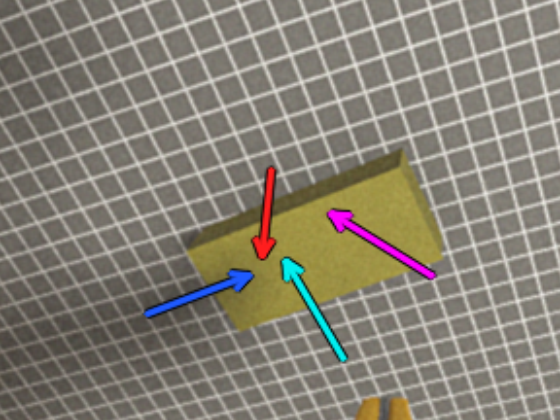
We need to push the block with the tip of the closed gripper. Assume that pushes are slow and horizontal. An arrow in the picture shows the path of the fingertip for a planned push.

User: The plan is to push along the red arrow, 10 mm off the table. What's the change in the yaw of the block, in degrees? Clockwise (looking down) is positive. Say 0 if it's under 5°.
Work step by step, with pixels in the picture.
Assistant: The push goes from (271, 170) to (262, 255).
In the picture, it goes mostly down.
The center of mass is at (318, 242).
The push's line passes left of the center of mass.
Pushing down, left of the center of mass, turns it counterclockwise.
Answer: -28
